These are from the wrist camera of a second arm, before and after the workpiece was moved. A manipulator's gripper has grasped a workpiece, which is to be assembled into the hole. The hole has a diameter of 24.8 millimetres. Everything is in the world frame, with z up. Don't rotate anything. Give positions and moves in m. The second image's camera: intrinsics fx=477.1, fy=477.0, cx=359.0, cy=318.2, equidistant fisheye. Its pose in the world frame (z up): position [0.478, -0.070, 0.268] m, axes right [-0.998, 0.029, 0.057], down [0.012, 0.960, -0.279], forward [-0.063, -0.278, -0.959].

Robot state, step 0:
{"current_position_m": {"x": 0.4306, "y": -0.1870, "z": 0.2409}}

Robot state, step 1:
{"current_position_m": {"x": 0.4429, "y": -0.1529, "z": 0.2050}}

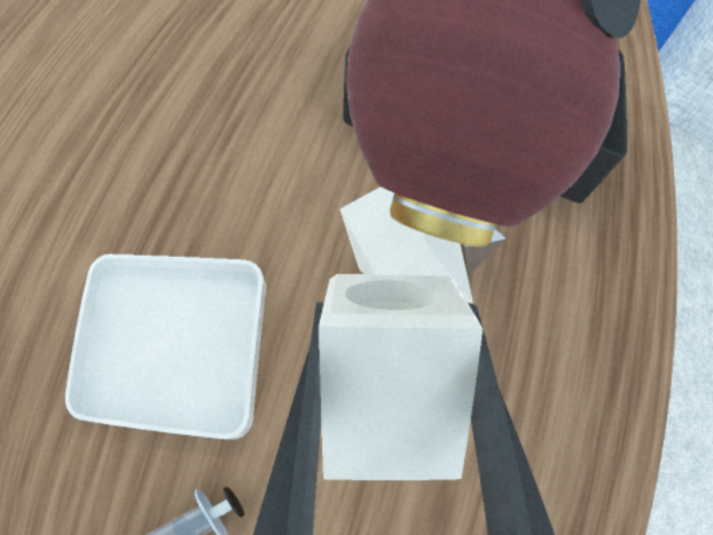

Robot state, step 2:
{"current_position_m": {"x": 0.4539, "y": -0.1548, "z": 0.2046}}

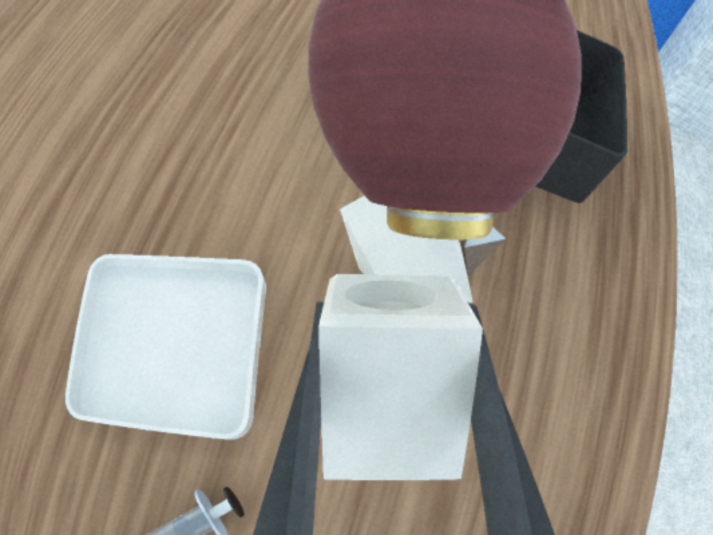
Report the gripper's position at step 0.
{"x": 0.4306, "y": -0.1870, "z": 0.2409}
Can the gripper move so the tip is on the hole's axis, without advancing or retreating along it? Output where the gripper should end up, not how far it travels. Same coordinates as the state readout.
{"x": 0.4620, "y": -0.1649, "z": 0.1915}
